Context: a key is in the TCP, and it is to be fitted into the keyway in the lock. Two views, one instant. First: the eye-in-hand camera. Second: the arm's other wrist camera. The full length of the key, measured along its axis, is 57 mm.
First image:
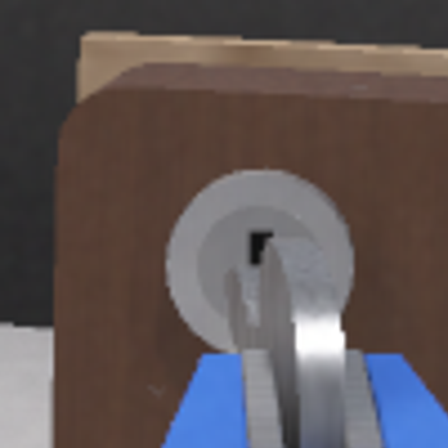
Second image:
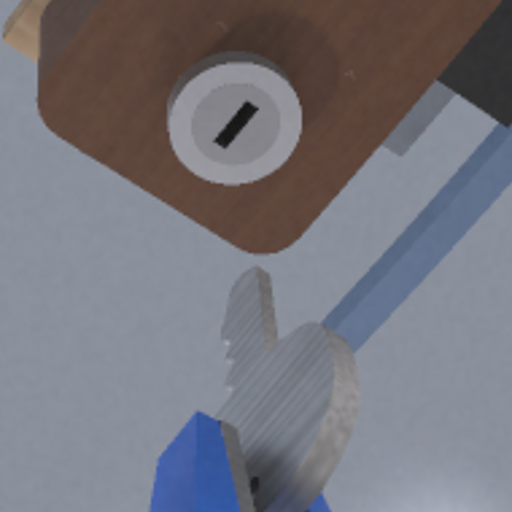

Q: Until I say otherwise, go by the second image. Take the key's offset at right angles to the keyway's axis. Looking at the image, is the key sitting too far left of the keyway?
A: Yes

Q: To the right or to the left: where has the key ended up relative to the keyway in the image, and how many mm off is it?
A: To the left, 5.0 mm

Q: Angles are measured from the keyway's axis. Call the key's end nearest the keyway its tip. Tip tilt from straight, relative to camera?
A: 10° away from the camera.

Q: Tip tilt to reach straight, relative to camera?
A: 10° toward the camera.

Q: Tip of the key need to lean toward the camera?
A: Yes

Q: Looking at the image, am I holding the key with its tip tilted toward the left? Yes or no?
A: No

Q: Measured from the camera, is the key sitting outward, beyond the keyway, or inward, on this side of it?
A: Outward
